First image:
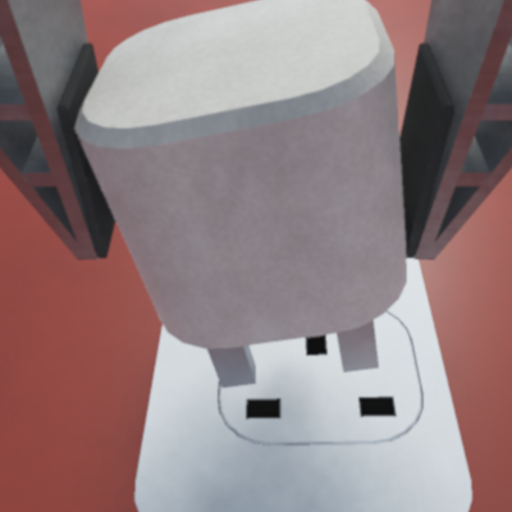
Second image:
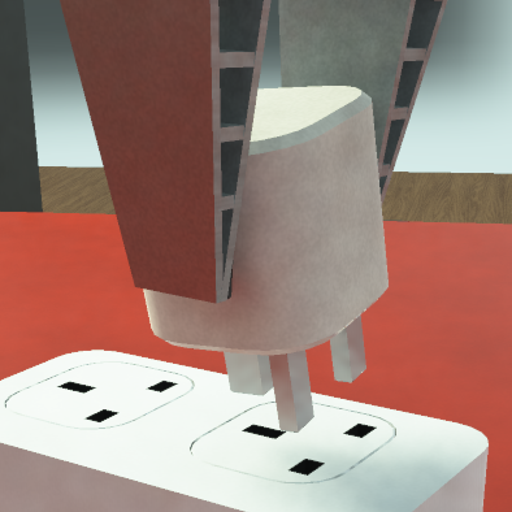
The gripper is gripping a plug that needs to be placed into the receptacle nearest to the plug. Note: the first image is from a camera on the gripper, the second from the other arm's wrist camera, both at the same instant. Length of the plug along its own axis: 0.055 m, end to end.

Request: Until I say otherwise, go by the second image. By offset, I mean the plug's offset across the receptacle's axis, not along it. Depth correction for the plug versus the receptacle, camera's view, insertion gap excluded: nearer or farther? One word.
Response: farther
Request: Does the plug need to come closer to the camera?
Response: No.
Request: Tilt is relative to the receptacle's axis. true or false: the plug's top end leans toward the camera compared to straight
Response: true
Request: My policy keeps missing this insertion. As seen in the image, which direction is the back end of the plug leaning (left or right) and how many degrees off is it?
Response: Left, 8 degrees
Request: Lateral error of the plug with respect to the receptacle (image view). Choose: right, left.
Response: Left
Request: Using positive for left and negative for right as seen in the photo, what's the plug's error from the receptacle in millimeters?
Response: +2.2 mm
